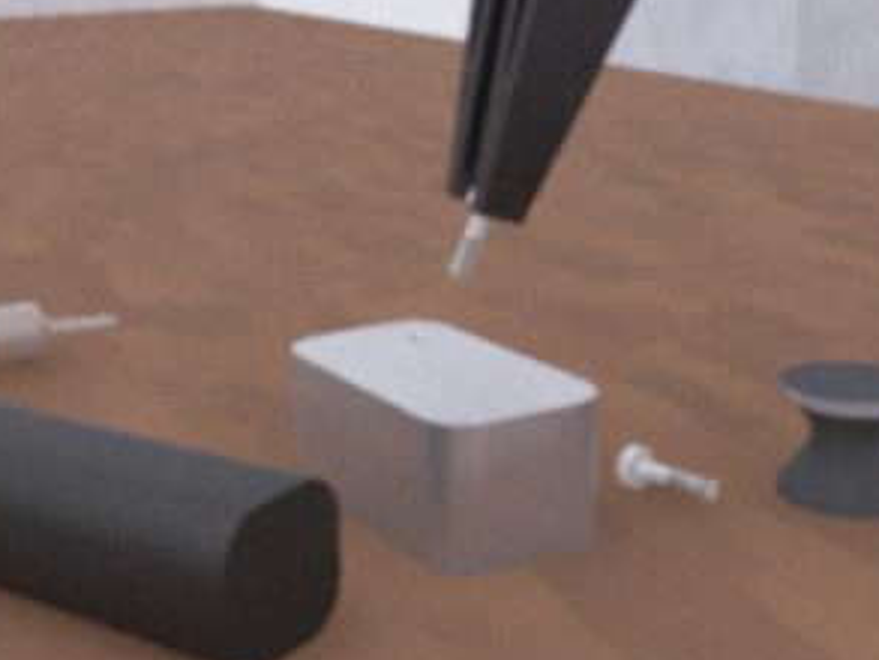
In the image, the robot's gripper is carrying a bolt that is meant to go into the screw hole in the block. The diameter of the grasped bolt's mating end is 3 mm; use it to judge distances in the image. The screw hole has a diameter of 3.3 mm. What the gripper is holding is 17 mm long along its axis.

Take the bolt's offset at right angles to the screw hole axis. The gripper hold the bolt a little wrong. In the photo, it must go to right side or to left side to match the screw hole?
Left side
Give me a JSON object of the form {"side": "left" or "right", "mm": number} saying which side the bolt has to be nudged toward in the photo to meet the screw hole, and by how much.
{"side": "left", "mm": 7.3}
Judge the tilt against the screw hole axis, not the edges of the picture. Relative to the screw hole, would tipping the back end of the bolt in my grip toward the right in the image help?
No
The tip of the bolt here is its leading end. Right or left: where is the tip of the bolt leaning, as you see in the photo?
left
